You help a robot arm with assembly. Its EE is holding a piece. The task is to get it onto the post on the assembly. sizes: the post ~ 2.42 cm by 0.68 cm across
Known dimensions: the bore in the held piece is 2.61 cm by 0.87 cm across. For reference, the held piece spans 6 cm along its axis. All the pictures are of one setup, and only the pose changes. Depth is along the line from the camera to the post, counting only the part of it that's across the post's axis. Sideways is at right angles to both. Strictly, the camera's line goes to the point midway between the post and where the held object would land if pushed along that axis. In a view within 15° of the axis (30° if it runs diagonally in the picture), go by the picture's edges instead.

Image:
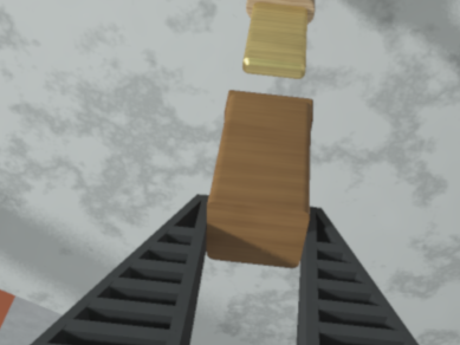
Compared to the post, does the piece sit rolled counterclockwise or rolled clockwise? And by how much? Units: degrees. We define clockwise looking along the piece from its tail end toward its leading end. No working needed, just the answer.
0 degrees
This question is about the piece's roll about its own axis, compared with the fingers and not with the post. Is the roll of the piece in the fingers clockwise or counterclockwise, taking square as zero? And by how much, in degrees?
0 degrees
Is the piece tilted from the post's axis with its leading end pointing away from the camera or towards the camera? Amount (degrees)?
0 degrees
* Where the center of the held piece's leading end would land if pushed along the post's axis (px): (273, 71)

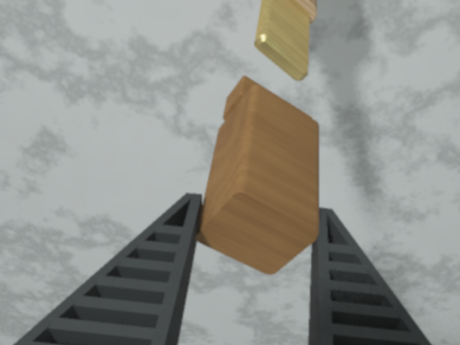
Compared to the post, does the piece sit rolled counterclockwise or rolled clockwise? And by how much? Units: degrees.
7 degrees counterclockwise
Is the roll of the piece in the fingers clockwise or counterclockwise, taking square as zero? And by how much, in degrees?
29 degrees clockwise
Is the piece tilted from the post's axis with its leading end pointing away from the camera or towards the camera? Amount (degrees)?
0 degrees
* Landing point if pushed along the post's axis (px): (274, 68)

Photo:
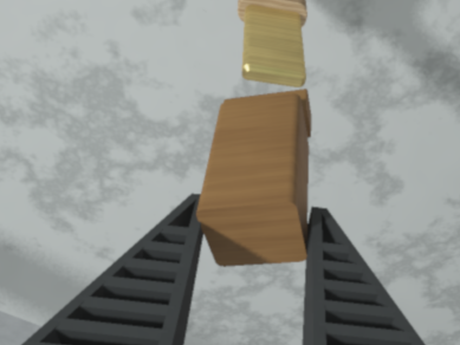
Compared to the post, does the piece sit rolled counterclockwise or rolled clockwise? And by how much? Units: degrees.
21 degrees counterclockwise
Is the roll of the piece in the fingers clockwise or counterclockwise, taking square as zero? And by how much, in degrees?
16 degrees counterclockwise
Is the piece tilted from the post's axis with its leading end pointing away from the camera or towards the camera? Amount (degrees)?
1 degree away
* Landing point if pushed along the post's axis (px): (267, 77)

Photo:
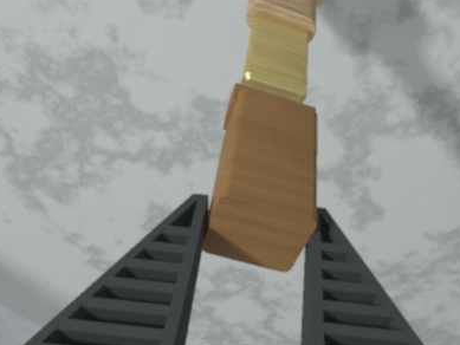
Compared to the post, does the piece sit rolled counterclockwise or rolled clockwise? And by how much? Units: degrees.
0 degrees
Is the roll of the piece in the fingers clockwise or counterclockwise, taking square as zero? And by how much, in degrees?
13 degrees clockwise
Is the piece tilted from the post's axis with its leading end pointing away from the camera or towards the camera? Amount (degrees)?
0 degrees
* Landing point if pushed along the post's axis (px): (272, 91)

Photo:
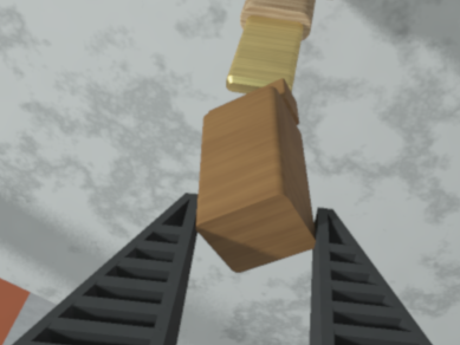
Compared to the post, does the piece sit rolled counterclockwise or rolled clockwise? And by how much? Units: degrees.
31 degrees counterclockwise
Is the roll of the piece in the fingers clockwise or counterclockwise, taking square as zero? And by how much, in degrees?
31 degrees counterclockwise
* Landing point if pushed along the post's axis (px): (256, 90)

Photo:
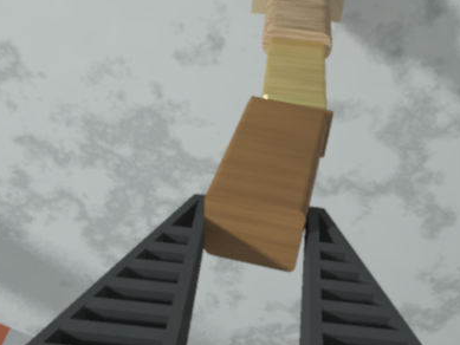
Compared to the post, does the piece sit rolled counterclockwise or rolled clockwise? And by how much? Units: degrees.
0 degrees
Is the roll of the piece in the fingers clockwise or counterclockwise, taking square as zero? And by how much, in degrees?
0 degrees
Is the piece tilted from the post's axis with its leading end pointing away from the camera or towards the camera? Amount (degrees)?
1 degree away
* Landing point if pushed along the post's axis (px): (291, 102)

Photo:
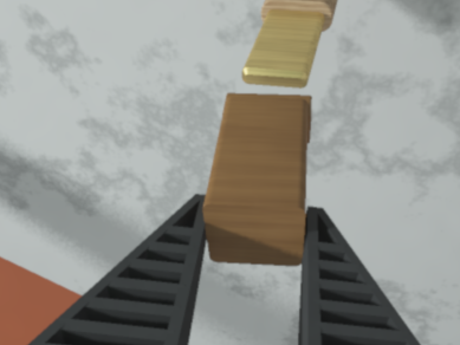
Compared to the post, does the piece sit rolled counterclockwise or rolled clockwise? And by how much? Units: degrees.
1 degree clockwise
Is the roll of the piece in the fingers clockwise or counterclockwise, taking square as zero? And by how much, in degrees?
6 degrees counterclockwise
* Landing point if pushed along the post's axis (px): (275, 88)

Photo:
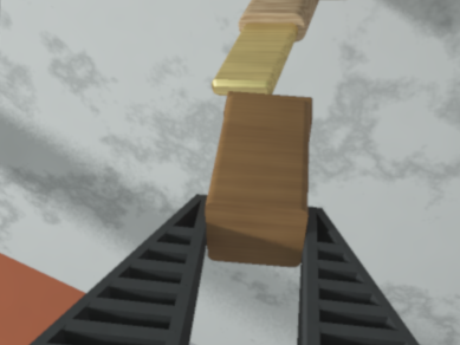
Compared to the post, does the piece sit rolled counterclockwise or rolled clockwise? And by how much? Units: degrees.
9 degrees clockwise
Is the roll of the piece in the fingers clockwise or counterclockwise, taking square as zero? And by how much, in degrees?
2 degrees counterclockwise
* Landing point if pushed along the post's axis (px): (278, 86)
